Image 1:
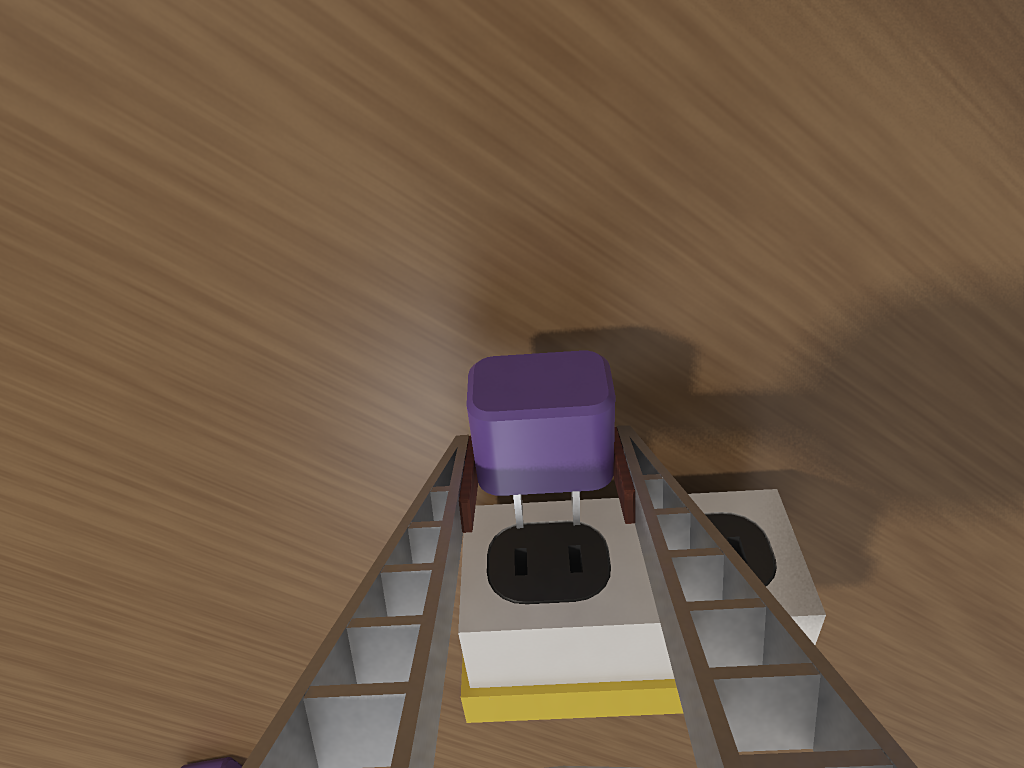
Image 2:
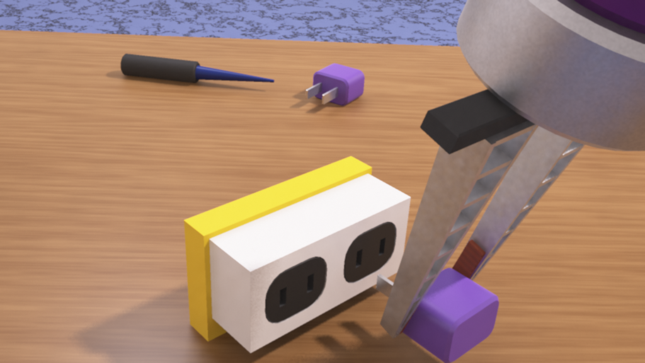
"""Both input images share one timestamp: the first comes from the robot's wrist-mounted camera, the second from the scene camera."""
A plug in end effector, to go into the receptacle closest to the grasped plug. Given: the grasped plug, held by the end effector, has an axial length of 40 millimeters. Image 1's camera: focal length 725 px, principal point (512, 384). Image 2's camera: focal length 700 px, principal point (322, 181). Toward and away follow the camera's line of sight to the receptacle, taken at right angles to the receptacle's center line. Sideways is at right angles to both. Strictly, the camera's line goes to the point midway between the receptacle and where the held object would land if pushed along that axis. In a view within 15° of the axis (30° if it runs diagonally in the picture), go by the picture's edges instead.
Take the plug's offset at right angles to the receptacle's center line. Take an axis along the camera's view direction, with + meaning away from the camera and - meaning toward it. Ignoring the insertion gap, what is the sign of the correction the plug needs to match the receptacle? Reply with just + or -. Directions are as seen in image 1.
-
